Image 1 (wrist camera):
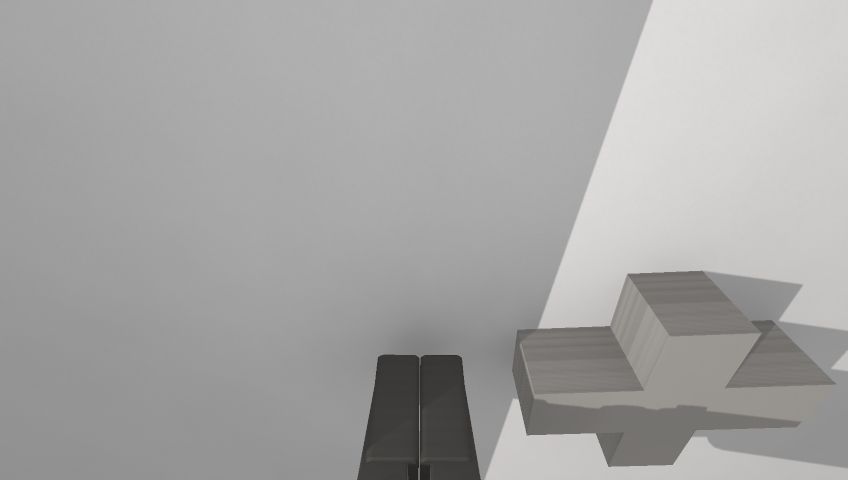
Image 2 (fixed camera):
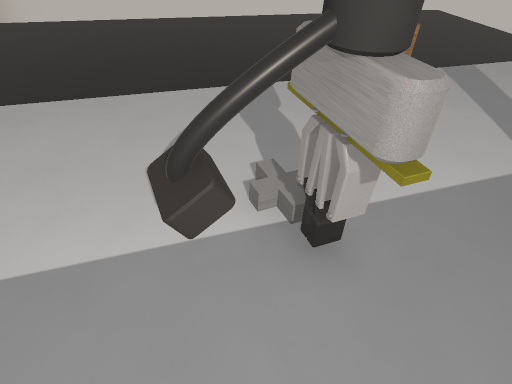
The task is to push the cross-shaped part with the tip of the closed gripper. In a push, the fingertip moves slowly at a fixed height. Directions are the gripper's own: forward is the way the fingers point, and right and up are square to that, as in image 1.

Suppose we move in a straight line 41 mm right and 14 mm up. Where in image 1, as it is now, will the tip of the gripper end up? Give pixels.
(577, 352)

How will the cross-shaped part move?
It slides, and turns clockwise by about 10° (seen from above).
